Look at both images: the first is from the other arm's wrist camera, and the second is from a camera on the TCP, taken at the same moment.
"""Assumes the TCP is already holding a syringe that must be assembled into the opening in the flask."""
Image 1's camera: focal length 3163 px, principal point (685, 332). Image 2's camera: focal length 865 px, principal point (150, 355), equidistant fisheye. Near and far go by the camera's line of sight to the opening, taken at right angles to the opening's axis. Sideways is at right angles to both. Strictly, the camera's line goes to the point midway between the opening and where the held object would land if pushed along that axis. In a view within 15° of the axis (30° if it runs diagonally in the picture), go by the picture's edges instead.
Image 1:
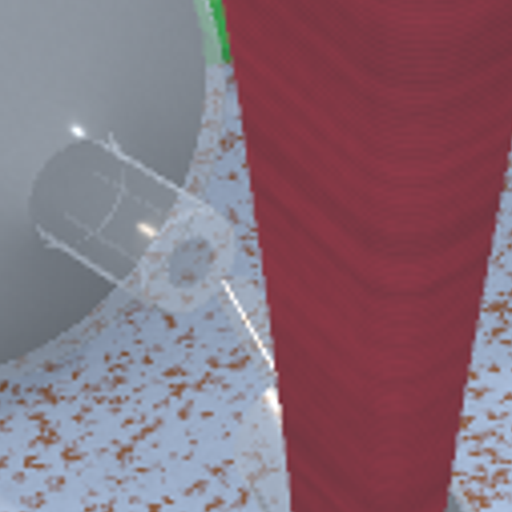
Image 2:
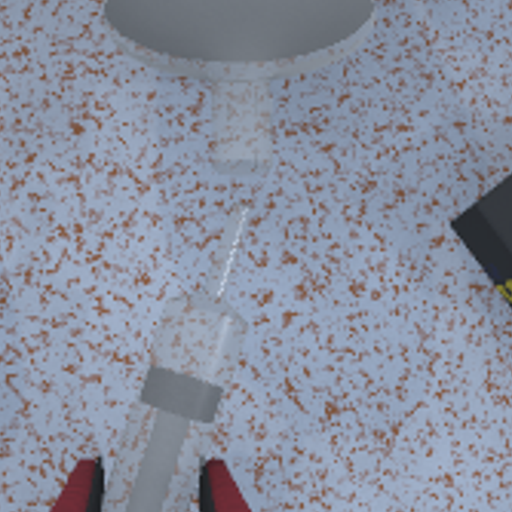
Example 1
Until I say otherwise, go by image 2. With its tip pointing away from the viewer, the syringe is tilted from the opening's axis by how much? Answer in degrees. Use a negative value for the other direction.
-6
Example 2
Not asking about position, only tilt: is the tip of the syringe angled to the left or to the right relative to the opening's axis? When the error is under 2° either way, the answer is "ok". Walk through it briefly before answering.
Tip at (242, 204)
50 mm back along its center line: (152, 483)
If it were straight, that would be at (243, 502)
The difference has a component of 92.7 px to the left
At about 5.93 px/mm, that's 92.7 / 5.93 = 15.6 mm
Its rear end leans asin(15.6 / 50) = 18° that way, so its tip points to the right
Answer: right
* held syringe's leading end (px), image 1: (235, 290)
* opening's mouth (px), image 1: (191, 263)
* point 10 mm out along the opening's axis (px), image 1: (261, 307)
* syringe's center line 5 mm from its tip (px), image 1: (255, 325)
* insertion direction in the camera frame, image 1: [-0.69, -0.39, 0.60]
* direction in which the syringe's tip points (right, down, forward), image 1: [-0.45, -0.61, 0.65]
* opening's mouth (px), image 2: (242, 168)
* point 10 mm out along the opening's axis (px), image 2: (243, 224)
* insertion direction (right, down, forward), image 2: [0.01, -1.00, 0.09]
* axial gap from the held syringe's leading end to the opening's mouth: 6.6 mm
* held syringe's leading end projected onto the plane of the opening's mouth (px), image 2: (241, 167)
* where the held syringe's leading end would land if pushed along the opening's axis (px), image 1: (189, 262)
